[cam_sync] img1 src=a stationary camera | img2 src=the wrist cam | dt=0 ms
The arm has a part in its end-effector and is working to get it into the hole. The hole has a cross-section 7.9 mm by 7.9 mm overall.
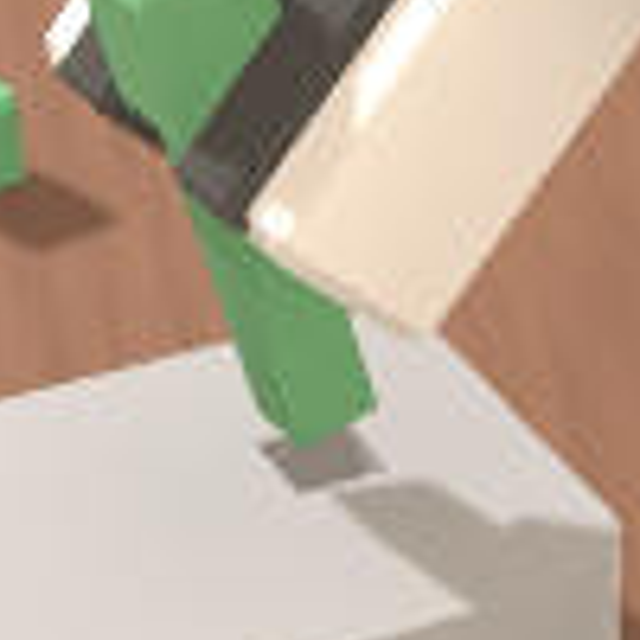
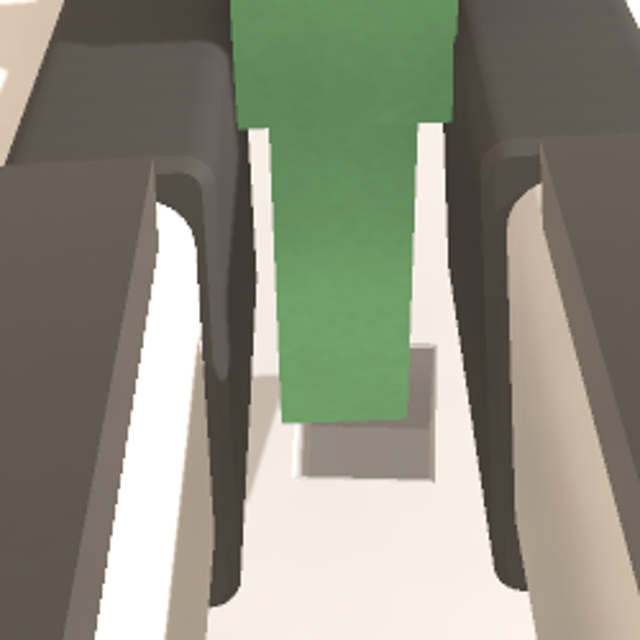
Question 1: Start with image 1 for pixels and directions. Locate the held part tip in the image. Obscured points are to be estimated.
(319, 412)
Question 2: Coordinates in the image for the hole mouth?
(323, 455)
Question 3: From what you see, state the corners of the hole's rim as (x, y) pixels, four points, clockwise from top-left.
(257, 443), (347, 418), (390, 467), (299, 492)
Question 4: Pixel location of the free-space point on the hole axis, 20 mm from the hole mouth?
(314, 232)
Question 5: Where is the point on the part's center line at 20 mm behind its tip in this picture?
(249, 203)
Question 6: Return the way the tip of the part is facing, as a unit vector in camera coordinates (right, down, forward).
[0.18, 0.68, 0.71]
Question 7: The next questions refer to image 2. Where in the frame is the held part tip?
(341, 370)
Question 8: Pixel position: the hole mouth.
(365, 410)
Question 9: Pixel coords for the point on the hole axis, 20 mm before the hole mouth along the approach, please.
(361, 299)
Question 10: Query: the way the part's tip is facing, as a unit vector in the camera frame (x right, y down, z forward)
[0.00, 0.69, 0.72]
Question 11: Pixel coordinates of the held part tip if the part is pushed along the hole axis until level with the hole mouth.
(343, 395)
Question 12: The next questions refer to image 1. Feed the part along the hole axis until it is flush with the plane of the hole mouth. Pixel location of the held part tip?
(321, 466)
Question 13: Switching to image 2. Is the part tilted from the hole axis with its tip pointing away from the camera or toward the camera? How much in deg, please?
Toward, 14°
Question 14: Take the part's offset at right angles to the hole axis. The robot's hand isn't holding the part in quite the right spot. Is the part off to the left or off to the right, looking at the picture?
It's off to the left.
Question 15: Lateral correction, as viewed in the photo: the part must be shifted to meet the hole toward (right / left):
Right
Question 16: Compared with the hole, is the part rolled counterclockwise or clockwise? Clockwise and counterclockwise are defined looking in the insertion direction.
Counterclockwise
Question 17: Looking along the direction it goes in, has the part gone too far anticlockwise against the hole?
Yes
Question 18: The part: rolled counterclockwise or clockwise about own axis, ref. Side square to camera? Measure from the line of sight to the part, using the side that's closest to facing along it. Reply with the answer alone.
Counterclockwise
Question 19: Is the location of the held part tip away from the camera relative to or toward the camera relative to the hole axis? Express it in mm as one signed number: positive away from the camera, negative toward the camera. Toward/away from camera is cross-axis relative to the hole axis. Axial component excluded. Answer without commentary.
+1.0
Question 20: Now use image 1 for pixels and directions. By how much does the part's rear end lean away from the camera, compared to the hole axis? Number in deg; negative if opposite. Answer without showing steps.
-5
